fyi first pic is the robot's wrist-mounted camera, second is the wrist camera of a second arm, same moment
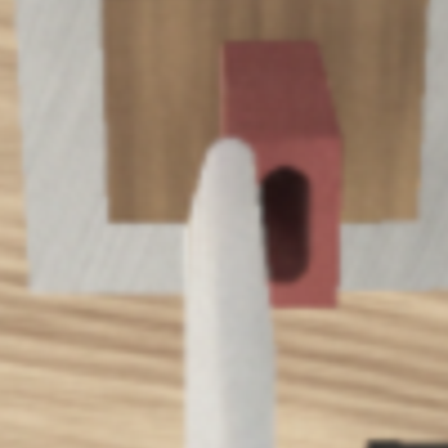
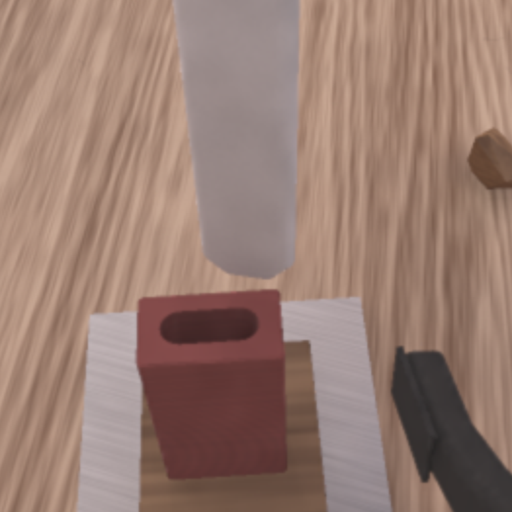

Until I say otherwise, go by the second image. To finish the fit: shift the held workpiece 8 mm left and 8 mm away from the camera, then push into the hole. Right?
No. That move goes the wrong way. Twist the held workpiece 15 deg counterclockwise, as seen from its rear end. Shift the held workpiece 8 mm left and 8 mm towards the camera. Then push it straight in.
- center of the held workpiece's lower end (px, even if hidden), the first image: (219, 185)
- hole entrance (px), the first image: (284, 226)
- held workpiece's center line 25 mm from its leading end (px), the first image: (223, 270)
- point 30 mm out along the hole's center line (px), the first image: (298, 336)
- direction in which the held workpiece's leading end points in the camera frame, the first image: [-0.04, -0.35, 0.94]
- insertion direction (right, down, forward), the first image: [-0.03, -0.36, 0.93]
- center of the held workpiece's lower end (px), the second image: (249, 269)
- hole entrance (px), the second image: (209, 325)
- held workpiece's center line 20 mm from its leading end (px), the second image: (245, 181)
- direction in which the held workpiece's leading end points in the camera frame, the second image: [0.02, 0.53, 0.85]
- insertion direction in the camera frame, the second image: [0.03, 0.53, 0.85]
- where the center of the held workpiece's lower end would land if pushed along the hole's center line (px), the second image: (250, 283)
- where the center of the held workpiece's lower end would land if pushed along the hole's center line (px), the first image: (218, 173)
